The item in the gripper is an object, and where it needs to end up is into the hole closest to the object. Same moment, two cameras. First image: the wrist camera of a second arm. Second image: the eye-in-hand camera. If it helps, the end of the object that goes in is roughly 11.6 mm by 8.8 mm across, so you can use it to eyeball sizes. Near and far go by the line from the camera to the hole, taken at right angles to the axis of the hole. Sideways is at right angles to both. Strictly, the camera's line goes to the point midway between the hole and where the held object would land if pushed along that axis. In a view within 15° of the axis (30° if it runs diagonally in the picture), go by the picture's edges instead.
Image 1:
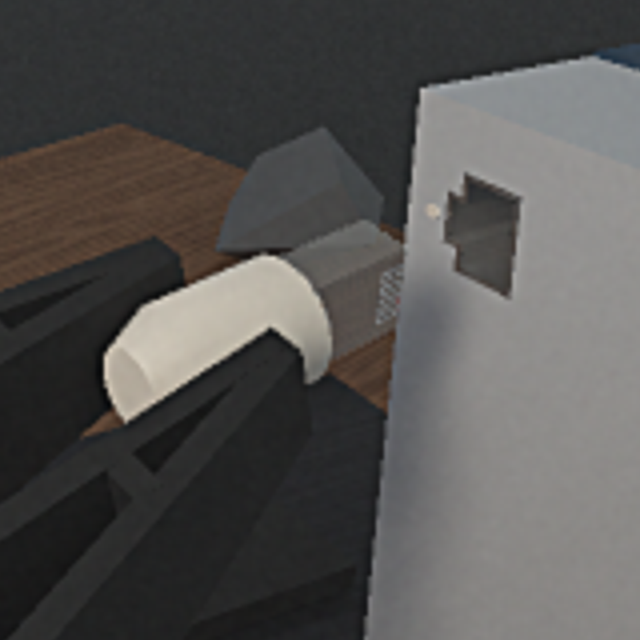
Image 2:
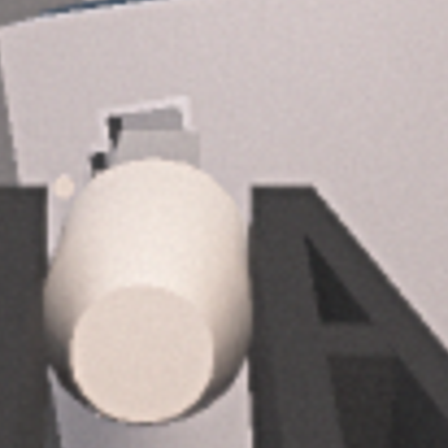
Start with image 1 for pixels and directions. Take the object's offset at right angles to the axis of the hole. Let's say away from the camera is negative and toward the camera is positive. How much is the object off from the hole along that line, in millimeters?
+2 mm

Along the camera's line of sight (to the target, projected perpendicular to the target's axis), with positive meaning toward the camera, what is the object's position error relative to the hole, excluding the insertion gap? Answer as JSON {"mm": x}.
{"mm": 2}

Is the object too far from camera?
No

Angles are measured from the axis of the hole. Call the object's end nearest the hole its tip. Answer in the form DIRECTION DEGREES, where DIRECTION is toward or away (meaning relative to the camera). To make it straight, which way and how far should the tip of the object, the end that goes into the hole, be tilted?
away 4

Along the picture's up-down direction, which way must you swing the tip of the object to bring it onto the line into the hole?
Downward

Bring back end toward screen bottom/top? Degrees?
Toward screen top, 7°

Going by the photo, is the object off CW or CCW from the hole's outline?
It's off 10° CW.

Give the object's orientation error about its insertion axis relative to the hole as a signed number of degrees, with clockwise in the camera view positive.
10°

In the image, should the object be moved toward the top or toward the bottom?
Top

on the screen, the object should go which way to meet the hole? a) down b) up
b

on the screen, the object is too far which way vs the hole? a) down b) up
a
